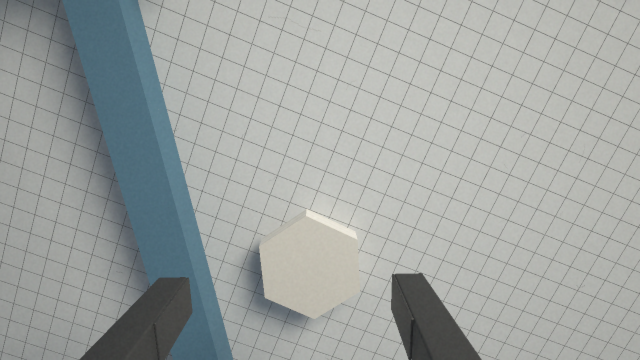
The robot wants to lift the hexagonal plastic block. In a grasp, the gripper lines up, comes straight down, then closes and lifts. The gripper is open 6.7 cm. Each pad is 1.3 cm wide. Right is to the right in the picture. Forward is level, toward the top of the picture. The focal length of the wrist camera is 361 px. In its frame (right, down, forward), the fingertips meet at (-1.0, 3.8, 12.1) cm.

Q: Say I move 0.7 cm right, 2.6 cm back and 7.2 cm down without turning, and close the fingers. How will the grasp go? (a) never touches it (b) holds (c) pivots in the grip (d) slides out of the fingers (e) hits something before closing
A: b

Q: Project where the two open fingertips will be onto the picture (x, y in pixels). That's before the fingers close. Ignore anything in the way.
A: (252, 268) and (375, 266)

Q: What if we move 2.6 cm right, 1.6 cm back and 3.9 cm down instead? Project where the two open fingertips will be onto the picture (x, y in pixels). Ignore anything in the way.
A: (282, 280) and (431, 277)

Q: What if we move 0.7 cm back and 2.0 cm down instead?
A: (210, 284) and (380, 281)
